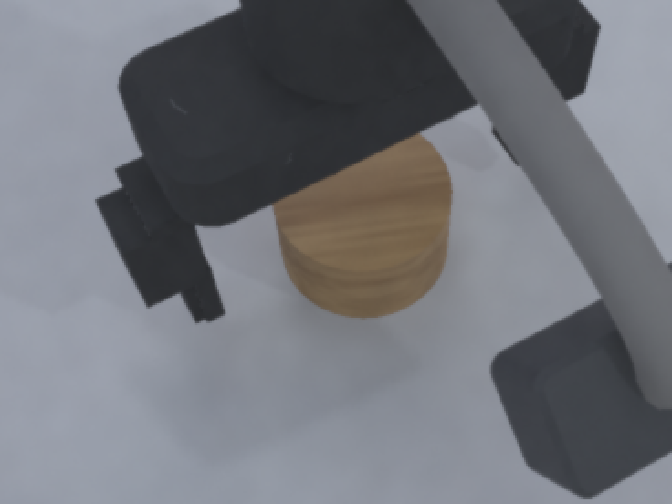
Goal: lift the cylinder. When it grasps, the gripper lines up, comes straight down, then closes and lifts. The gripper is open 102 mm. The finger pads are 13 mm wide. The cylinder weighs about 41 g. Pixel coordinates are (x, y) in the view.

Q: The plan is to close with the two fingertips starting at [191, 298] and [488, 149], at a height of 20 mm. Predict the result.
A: It's held firmly, and lifts cleanly.
